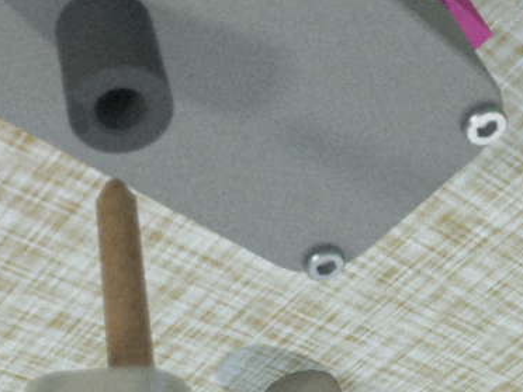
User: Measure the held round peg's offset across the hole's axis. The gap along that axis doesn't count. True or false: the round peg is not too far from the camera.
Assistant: False

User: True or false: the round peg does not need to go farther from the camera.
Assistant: True

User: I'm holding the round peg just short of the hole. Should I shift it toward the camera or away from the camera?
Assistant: I should shift it toward the camera.

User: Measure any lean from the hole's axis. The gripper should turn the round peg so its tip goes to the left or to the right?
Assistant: So the tip goes to the left.

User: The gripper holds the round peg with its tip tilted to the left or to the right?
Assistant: The tip is tilted to the right.

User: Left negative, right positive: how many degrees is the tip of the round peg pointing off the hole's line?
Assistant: 4°

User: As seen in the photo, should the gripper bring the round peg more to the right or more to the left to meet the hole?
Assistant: It should bring it more to the right.

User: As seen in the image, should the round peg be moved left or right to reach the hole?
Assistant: Right

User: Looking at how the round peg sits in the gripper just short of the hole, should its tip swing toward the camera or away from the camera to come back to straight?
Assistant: Its tip should swing 7° away from the camera.

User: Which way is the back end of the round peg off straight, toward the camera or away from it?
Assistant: Away from the camera, by 7°.

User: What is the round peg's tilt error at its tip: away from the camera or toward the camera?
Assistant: The tip is off by 7° toward the camera.
